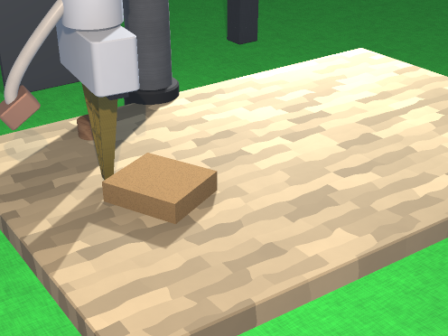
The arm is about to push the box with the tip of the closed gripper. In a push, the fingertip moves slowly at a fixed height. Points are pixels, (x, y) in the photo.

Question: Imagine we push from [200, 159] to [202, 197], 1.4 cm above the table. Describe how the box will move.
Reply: It slides, and turns clockwise by about 40° (seen from above).
